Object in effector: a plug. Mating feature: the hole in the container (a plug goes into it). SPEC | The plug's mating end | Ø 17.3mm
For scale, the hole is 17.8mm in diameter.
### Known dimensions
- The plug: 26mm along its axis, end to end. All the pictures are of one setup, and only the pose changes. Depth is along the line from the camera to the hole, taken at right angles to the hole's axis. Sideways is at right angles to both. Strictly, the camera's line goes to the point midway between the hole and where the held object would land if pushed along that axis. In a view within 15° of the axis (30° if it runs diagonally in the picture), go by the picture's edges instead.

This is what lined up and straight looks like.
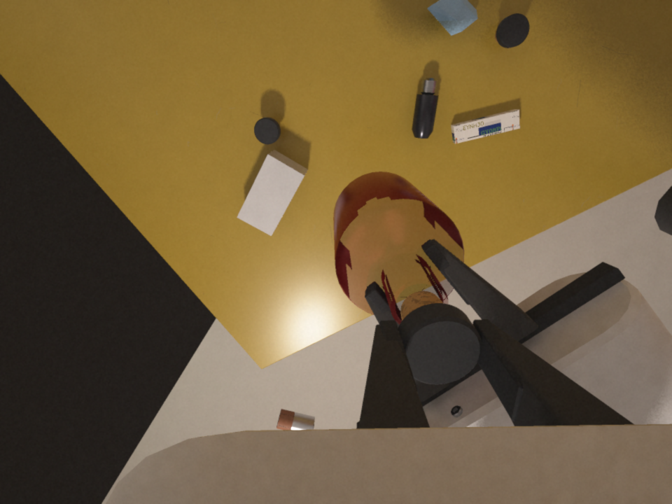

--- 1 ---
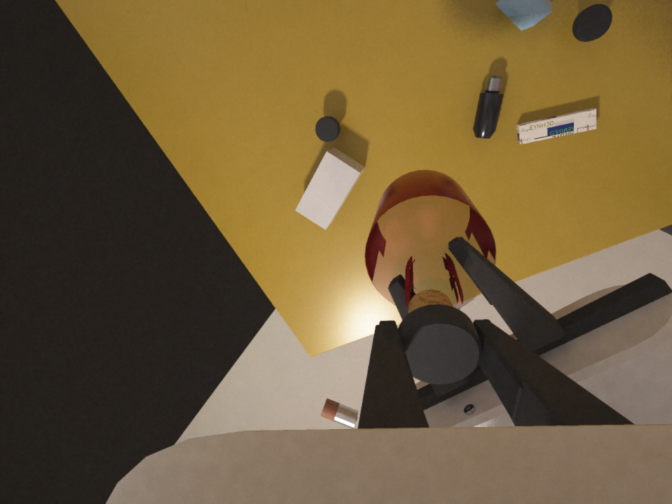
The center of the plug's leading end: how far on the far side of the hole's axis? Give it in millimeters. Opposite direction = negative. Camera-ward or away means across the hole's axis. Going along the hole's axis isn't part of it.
-0.3

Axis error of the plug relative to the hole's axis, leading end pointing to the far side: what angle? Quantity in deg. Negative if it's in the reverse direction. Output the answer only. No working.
-4
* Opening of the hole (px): [433, 298]

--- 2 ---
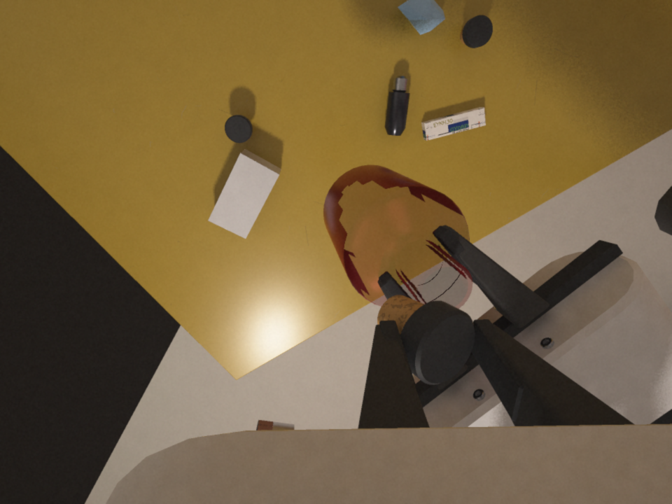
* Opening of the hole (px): [445, 289]

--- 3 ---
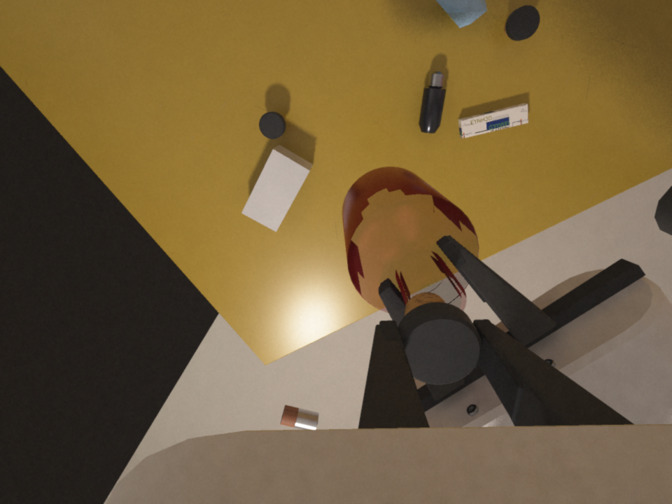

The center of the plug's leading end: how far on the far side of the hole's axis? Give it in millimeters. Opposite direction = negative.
+0.5

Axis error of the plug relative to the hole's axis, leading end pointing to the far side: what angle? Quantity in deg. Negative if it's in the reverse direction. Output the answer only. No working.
+5
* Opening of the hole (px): [436, 302]

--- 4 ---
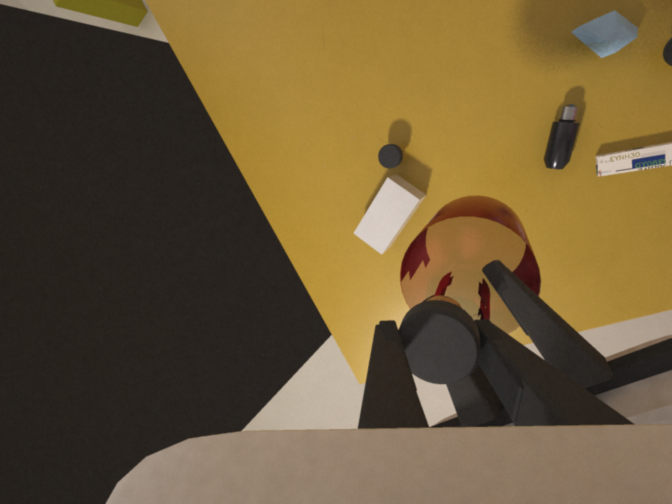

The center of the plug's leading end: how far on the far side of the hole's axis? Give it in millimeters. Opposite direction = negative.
-1.0

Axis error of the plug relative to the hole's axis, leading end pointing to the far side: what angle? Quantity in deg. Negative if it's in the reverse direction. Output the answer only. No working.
+2
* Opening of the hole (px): [457, 318]

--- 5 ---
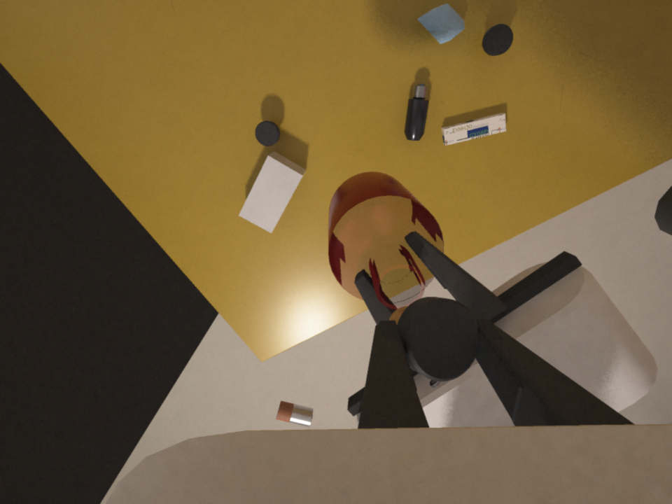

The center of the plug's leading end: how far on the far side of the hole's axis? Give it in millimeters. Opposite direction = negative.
+2.4

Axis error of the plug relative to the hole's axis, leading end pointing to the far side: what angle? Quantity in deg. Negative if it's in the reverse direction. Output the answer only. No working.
+17
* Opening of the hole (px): [400, 287]

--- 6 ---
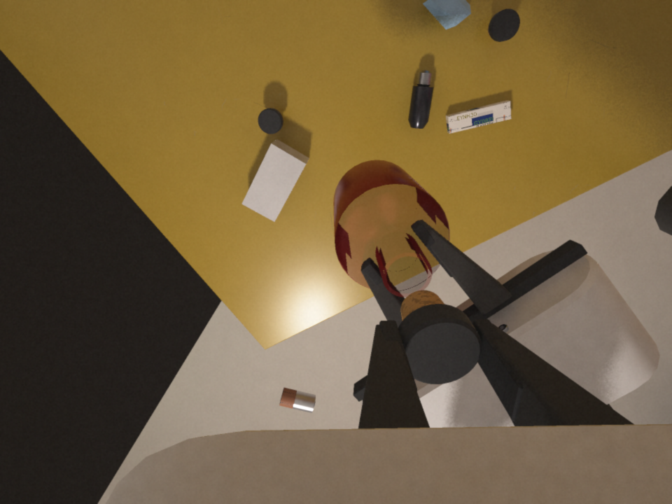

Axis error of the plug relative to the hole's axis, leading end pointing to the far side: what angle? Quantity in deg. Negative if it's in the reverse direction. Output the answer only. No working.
0
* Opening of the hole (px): [407, 275]

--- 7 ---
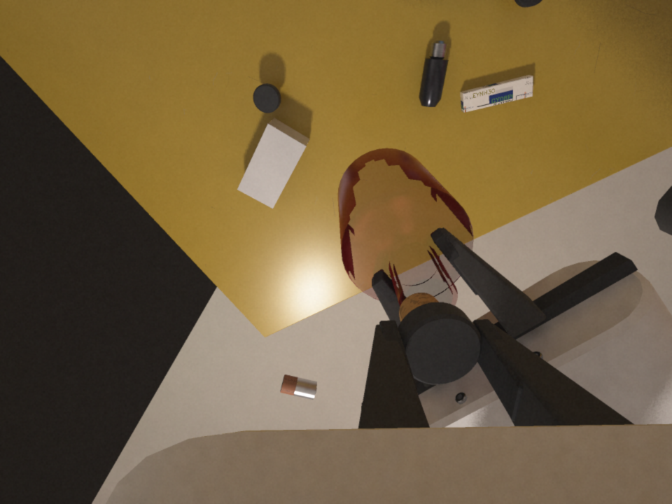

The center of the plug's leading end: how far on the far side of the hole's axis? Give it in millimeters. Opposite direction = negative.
+1.7

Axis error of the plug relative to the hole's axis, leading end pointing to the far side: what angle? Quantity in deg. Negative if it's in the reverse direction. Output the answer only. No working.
+7
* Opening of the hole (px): [428, 299]
